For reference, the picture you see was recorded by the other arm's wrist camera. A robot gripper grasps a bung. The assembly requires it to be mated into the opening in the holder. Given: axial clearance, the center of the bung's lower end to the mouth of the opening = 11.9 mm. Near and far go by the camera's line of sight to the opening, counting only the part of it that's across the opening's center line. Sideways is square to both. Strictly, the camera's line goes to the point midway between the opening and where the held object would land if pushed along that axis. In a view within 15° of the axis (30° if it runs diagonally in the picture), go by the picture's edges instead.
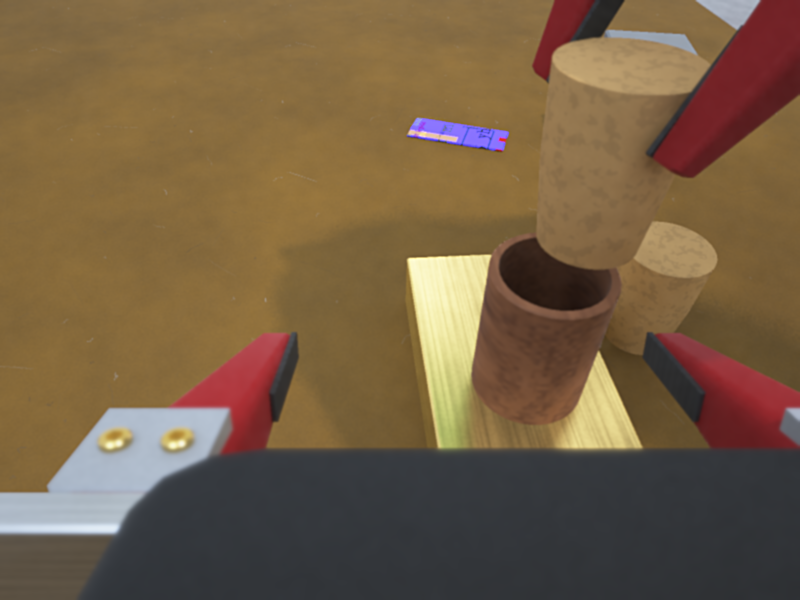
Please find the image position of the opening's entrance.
[554, 271]
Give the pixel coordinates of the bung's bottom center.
[586, 238]
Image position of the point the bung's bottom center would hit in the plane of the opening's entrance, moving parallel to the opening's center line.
[574, 276]
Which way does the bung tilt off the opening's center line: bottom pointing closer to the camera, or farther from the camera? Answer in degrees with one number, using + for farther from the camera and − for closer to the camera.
-2
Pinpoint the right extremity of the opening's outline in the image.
[611, 286]
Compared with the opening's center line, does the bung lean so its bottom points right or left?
Right
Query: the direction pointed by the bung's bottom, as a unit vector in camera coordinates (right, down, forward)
[0.00, 0.75, 0.66]
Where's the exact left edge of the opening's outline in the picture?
[500, 257]
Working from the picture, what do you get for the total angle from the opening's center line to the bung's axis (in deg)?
2°
